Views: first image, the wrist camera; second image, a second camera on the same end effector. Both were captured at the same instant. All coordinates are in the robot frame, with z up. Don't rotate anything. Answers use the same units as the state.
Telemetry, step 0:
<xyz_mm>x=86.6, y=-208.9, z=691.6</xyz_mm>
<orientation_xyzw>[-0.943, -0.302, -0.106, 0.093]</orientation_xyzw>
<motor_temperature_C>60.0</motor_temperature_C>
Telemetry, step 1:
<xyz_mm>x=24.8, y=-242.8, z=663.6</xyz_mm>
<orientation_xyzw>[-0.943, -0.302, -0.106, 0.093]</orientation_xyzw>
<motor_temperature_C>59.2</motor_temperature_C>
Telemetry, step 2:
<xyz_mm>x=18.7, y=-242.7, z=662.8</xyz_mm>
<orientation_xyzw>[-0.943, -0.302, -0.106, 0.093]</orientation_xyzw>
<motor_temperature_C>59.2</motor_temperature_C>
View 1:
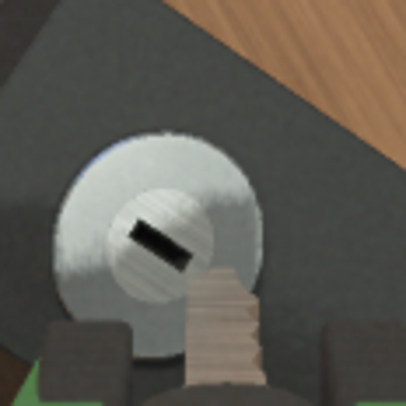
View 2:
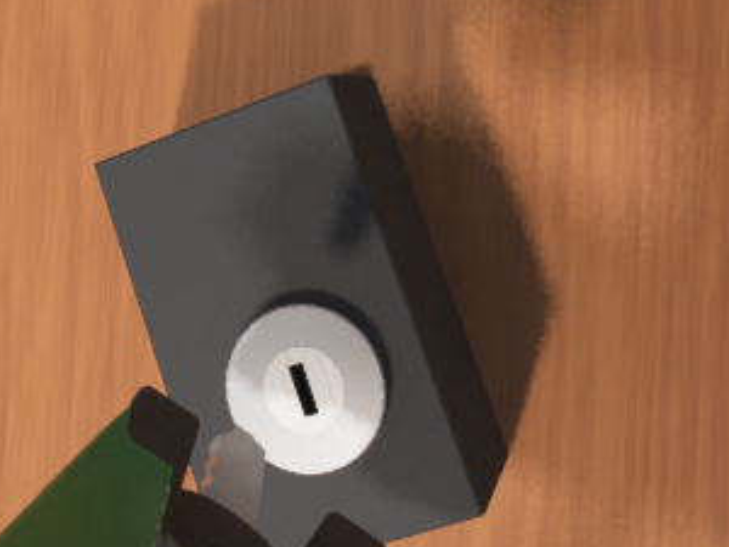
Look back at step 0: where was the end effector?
x=86.6, y=-208.9, z=691.6
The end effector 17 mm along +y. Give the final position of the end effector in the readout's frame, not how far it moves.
x=18.7, y=-225.7, z=662.8
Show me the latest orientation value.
[-0.943, -0.302, -0.106, 0.093]
